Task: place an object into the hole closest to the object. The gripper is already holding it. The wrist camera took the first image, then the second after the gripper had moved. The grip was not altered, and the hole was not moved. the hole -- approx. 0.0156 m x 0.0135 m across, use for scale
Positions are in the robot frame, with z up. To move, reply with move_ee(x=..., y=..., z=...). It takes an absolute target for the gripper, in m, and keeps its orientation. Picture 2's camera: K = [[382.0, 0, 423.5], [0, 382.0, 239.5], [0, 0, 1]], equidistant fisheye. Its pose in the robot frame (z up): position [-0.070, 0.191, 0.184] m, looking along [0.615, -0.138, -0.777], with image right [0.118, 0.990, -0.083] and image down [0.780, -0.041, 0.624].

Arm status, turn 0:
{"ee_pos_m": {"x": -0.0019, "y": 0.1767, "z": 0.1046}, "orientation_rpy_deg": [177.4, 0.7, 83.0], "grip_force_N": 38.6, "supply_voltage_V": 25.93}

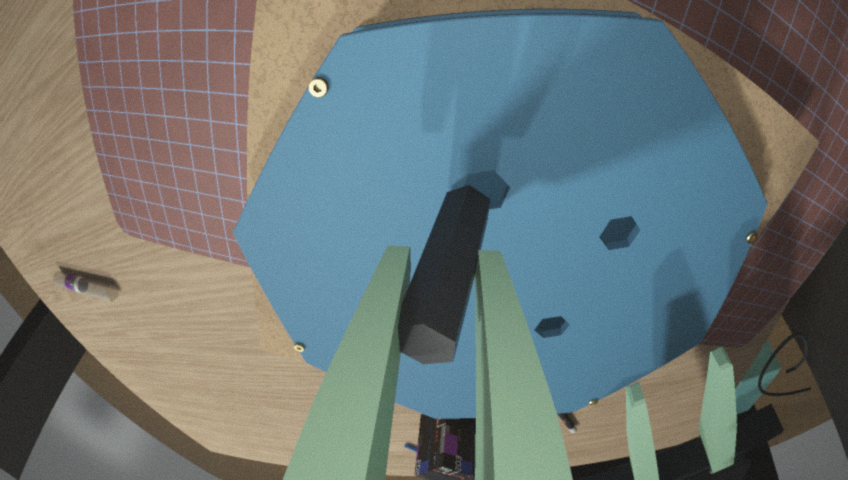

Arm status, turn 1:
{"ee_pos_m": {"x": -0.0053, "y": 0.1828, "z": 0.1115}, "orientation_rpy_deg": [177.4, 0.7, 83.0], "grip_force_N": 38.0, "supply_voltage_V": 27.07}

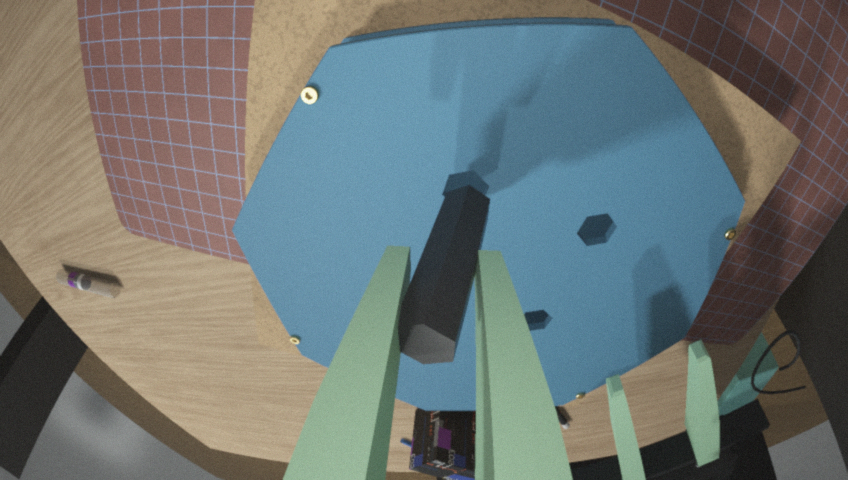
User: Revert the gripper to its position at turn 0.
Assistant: move_ee(x=-0.0019, y=0.1767, z=0.1046)

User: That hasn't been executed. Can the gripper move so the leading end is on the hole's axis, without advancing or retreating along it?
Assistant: move_ee(x=-0.0046, y=0.1822, z=0.1115)

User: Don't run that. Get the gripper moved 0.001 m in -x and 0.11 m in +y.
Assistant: move_ee(x=-0.0063, y=0.2928, z=0.1115)
